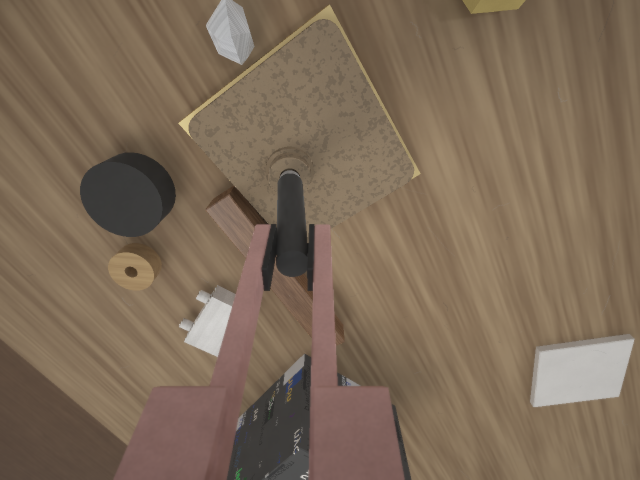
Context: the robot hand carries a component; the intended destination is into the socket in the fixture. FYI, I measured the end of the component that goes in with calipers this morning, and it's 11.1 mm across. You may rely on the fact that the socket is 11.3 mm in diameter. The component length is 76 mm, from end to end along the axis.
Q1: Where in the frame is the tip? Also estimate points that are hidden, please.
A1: [290, 179]
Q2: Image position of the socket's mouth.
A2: [289, 178]
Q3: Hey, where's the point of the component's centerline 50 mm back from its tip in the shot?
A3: [291, 227]
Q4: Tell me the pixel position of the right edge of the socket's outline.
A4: [300, 178]
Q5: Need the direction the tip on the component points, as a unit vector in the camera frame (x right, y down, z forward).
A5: [-0.08, -0.55, 0.83]
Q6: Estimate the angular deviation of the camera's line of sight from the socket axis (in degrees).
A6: 24°
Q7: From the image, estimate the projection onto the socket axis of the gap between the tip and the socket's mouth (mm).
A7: 1.8 mm
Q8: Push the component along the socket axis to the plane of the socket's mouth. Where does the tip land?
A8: [289, 178]
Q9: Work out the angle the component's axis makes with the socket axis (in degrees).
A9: 0°
